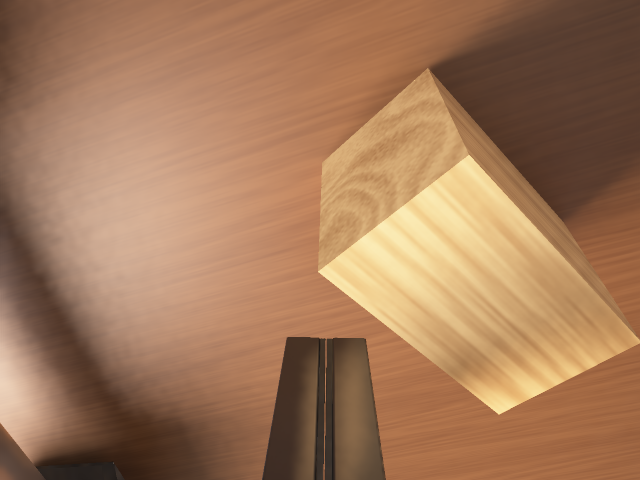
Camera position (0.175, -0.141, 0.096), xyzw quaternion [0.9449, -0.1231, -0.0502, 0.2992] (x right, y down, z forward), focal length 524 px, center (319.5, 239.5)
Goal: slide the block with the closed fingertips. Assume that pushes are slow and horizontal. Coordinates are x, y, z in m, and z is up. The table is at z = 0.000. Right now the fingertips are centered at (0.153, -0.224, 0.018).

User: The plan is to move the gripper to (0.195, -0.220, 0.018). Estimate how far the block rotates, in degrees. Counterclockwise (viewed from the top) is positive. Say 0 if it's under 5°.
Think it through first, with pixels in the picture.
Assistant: The push goes from (326, 352) to (526, 303).
In the picture, it goes mostly right.
The center of mass is at (463, 242).
The push's line passes below the center of mass.
Pushing right, below the center of mass, turns it counterclockwise.
Answer: 37
